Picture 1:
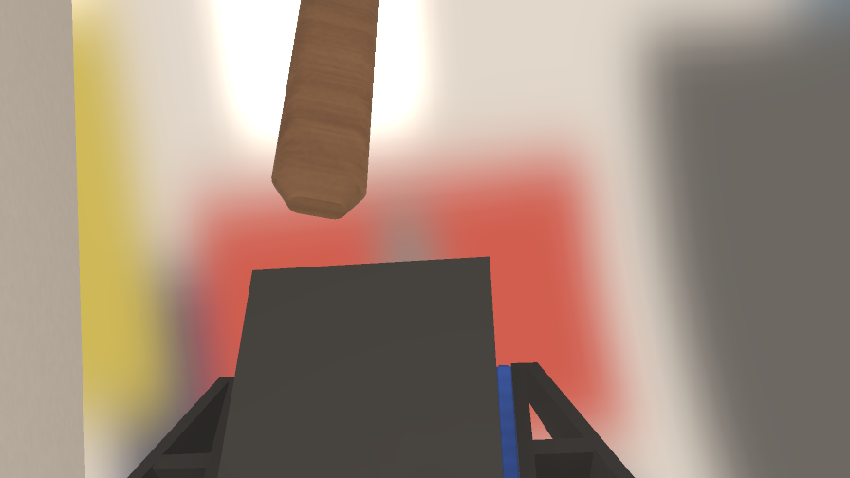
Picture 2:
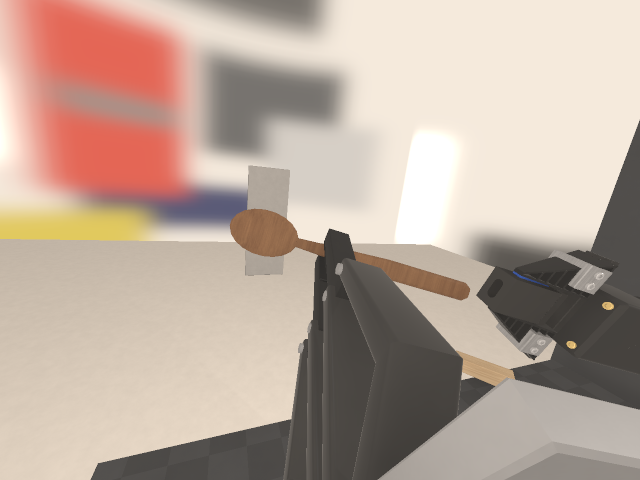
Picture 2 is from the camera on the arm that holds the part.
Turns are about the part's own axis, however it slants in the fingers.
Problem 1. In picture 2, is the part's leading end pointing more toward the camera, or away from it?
away
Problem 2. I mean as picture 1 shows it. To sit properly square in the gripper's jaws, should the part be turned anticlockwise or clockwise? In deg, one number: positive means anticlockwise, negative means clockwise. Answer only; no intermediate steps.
29
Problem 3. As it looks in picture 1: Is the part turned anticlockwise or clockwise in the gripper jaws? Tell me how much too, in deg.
29° clockwise
